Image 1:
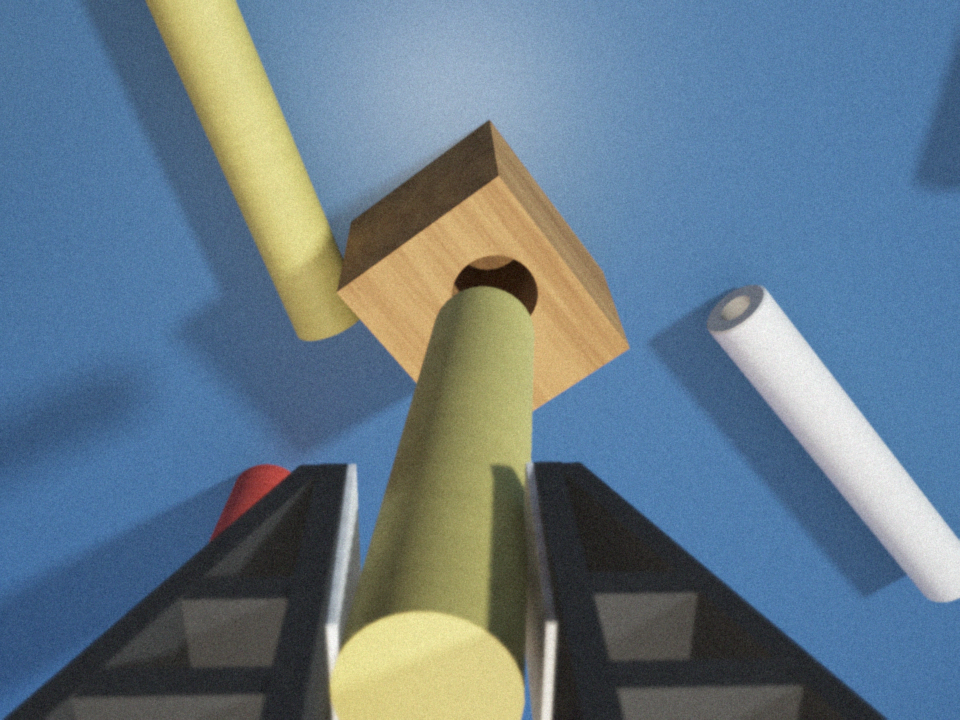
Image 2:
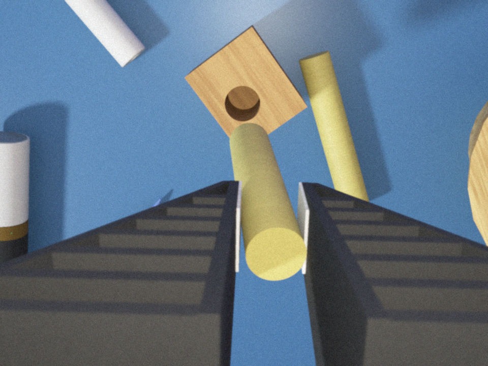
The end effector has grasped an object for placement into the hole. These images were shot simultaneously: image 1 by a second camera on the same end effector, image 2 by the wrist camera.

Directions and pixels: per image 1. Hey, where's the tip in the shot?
[483, 335]

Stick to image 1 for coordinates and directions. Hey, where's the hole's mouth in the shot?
[494, 295]

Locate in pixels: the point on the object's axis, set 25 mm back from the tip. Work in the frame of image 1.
[471, 413]

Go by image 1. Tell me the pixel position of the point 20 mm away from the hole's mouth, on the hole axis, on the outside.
[501, 353]

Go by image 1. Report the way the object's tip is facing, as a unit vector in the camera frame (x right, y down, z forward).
[0.06, -0.36, 0.93]

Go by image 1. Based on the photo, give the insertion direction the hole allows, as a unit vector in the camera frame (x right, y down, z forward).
[-0.04, -0.46, 0.89]

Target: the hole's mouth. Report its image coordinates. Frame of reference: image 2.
[242, 103]

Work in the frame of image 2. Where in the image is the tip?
[249, 141]

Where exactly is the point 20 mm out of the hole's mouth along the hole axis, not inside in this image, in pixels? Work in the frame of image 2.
[241, 113]

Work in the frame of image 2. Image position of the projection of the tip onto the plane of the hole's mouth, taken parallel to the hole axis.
[250, 123]

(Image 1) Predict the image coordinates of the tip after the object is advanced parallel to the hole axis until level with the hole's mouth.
[476, 249]

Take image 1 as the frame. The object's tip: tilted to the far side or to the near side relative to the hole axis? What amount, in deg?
Far side, 7 deg

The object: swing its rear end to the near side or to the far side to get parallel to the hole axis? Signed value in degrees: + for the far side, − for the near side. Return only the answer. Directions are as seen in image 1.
7

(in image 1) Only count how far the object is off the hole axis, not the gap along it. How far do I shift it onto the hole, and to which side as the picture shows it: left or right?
2.1 mm to the right

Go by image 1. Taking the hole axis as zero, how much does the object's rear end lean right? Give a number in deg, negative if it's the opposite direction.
-5

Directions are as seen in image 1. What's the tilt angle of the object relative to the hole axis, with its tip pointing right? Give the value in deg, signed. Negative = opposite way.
5

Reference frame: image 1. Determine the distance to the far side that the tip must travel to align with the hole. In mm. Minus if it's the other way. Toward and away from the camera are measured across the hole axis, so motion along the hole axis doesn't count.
7.9
